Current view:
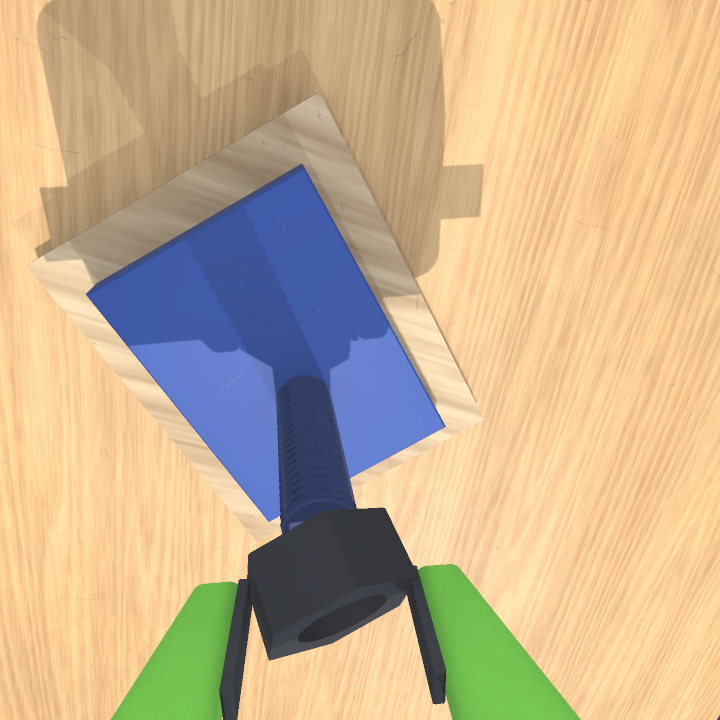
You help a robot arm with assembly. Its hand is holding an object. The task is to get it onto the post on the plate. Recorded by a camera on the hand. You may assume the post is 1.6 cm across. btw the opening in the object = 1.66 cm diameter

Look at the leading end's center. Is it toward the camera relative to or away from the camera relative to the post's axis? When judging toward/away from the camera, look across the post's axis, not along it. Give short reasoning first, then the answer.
Leading end at (315, 546), post at (321, 531)
Gap along the axis ≈ 6.9 mm
Pushed straight on, it lands at (312, 521)
Its miss has a component of 11.2 px toward the camera
Scale that way ≈ 4.05 px/mm
Offset = 11.2 / 4.05 = 2.8 mm
Final answer: toward

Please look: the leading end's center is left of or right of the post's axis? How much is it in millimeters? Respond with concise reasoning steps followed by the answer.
Leading end at (315, 546), post at (321, 531)
Gap along the axis ≈ 6.9 mm
Pushed straight on, it lands at (312, 521)
Its miss has a component of 7.7 px left
Scale that way ≈ 5.13 px/mm
Offset = 7.7 / 5.13 = 1.5 mm
Final answer: left, 1.5 mm

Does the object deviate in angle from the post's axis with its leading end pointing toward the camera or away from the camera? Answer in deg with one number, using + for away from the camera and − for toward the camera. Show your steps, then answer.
If it were straight, the object would be seen about 42° from end-on
It's seen about 71° from end-on
Its back end leans 71 - 42 = 29° away from the camera, so its leading end points toward the camera
Final answer: -29

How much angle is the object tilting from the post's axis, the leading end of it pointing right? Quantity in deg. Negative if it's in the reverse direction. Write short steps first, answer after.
Leading end at (315, 546)
10 mm back along its center line: (335, 598)
If it were straight, that would be at (319, 587)
The difference has a component of 14.3 px right
At about 5.89 px/mm, that's 14.3 / 5.89 = 2.4 mm
Its back end leans asin(2.4 / 10) = 14° that way, so its leading end points left
Final answer: -14

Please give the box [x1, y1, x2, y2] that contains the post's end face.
[284, 501, 357, 560]

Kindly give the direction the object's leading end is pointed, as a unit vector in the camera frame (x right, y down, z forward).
[-0.40, -0.73, 0.56]
